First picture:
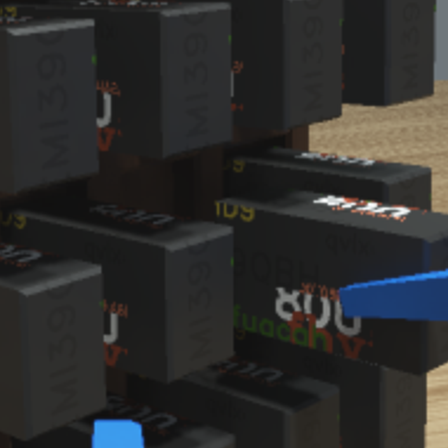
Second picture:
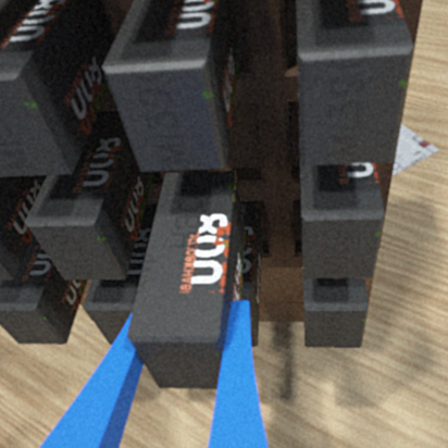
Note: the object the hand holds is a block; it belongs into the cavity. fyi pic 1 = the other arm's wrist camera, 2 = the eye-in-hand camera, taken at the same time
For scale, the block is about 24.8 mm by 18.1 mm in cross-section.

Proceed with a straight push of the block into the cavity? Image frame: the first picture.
Yes. It's lined up and straight, so push it straight in.

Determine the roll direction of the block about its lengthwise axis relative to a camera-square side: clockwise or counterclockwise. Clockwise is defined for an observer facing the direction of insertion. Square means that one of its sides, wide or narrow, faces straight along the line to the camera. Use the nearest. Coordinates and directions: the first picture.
counterclockwise
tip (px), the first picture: [241, 252]
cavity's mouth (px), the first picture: [163, 233]
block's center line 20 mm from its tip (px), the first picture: [324, 270]
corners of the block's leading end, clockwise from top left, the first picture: [214, 204], [265, 190], [266, 297], [215, 316]
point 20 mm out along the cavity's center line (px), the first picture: [236, 248]
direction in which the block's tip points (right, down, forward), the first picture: [-0.66, -0.12, 0.74]
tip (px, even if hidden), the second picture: [208, 202]
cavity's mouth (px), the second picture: [219, 148]
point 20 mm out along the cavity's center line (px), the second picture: [212, 196]
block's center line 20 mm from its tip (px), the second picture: [199, 262]
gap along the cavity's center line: 22.0 mm
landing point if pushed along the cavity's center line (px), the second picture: [216, 149]
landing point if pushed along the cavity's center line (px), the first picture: [160, 235]

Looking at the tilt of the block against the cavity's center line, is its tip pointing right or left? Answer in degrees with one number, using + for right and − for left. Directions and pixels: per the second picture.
0
